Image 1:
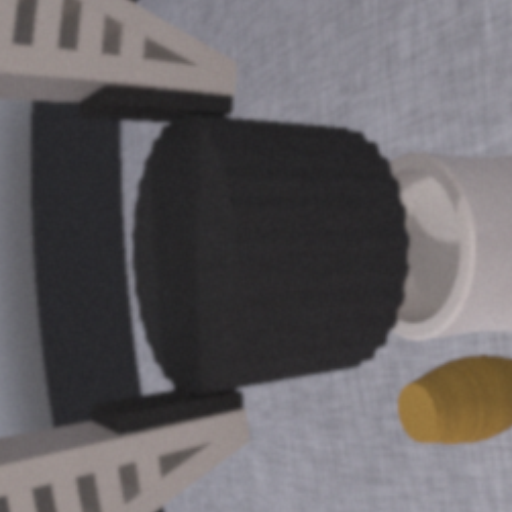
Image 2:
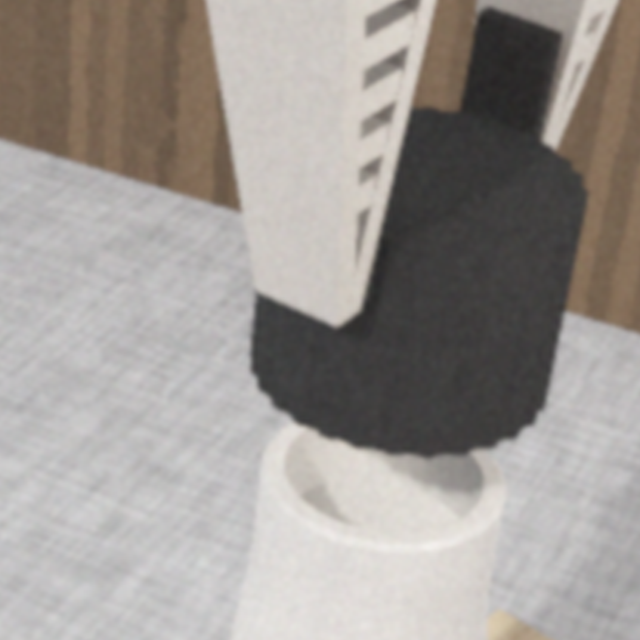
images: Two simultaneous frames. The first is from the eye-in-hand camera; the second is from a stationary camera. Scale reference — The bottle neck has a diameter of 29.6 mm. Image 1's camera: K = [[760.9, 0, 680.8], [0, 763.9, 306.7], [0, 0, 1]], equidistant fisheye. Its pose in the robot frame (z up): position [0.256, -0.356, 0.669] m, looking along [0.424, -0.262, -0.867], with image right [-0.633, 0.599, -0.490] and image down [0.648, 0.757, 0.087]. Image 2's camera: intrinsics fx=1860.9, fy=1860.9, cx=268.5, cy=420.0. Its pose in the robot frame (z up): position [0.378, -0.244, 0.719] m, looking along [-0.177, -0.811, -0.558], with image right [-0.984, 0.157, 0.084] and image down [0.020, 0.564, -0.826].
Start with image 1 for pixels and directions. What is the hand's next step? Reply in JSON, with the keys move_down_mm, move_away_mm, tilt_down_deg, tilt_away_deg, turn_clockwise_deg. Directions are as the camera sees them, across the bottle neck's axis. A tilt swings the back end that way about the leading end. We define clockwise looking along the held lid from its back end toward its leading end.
{"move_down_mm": 0.2, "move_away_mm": -0.1, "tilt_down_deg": 0, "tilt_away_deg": 0, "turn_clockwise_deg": 0}
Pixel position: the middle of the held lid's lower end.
[334, 248]
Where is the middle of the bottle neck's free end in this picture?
[407, 246]
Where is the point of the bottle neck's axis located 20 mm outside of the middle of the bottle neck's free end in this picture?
[301, 251]
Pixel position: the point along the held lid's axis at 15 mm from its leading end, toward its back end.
[245, 252]
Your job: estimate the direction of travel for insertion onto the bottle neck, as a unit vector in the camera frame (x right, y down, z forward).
[0.49, -0.09, 0.87]
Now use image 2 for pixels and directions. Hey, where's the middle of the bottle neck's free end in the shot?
[384, 471]
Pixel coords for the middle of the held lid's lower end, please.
[398, 371]
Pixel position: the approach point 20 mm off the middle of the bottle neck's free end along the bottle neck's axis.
[405, 329]
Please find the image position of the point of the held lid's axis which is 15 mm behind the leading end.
[415, 258]
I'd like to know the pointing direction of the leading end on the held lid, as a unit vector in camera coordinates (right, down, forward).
[-0.09, 0.83, 0.56]
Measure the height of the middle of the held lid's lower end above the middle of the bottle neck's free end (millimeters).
14.1 mm
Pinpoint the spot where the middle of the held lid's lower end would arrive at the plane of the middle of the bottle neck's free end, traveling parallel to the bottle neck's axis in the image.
[384, 470]
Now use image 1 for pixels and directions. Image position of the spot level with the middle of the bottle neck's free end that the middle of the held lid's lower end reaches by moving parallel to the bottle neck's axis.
[407, 245]
